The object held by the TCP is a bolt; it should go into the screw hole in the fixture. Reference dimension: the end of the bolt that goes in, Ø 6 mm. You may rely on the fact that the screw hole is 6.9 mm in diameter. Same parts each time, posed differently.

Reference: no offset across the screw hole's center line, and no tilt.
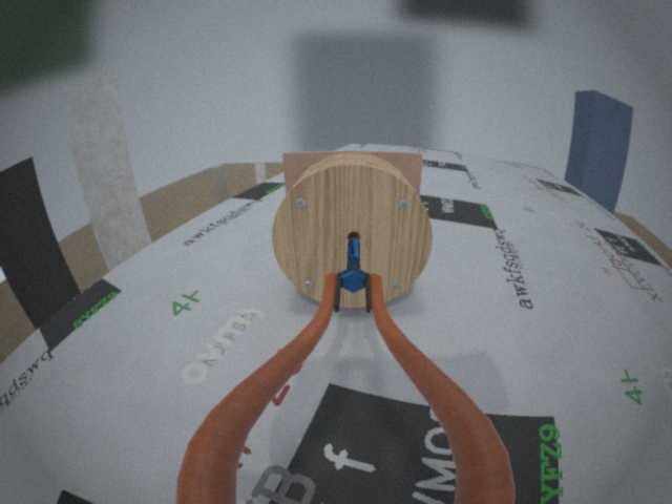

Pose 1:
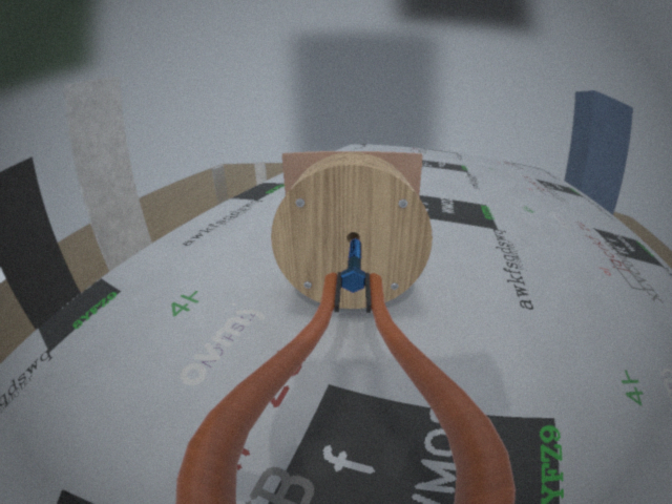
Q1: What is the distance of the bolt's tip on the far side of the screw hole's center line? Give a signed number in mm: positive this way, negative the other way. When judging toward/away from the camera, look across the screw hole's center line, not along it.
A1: 0

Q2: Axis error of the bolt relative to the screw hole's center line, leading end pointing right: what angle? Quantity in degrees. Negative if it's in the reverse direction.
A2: +2
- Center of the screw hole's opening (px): [353, 238]
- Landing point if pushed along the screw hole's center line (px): [355, 238]

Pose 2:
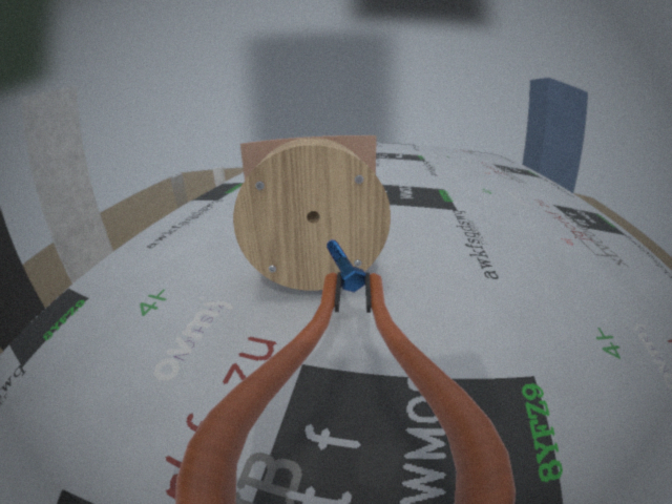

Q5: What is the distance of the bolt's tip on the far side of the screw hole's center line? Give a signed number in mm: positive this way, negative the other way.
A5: +9

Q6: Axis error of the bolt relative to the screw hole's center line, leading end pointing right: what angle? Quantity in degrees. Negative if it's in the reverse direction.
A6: -11
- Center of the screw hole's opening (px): [313, 217]
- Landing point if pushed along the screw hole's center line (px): [329, 231]
